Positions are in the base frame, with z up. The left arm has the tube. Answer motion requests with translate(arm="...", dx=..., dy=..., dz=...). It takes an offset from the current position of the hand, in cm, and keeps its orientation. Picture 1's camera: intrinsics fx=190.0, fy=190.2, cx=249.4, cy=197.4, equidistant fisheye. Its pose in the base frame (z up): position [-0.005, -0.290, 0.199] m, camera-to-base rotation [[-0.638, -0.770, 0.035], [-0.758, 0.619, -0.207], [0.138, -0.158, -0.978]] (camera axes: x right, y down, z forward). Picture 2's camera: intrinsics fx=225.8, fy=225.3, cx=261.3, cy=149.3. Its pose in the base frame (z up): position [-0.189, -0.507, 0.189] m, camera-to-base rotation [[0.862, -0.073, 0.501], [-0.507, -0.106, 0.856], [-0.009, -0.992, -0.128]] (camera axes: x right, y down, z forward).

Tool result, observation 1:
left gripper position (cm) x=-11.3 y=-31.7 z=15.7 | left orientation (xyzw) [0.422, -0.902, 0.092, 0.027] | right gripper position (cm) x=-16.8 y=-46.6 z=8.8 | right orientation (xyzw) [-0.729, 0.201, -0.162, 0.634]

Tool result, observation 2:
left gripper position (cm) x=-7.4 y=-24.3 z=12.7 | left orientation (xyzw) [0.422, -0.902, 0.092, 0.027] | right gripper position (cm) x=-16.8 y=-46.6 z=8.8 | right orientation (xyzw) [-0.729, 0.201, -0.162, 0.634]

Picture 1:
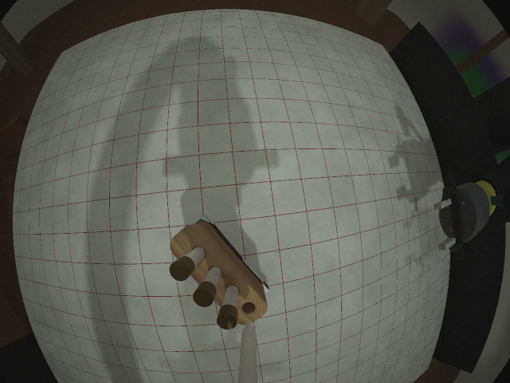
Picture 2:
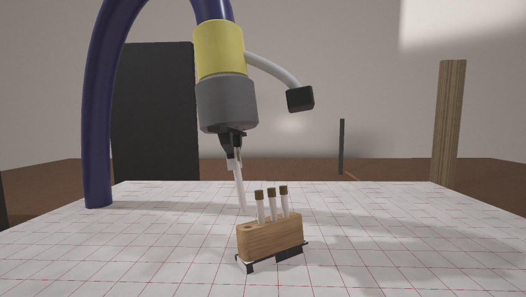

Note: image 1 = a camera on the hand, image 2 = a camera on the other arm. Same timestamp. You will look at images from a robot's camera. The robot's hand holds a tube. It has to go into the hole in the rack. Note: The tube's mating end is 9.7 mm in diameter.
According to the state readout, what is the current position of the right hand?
x=-16.8 y=-46.6 z=8.8
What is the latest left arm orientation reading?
[0.422, -0.902, 0.092, 0.027]
